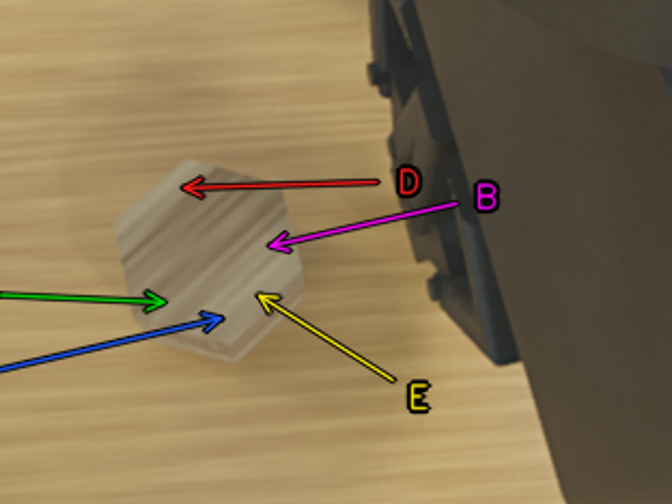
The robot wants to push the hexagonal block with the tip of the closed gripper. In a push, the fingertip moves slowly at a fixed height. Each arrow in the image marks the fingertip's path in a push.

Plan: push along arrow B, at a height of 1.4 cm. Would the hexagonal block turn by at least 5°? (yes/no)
no
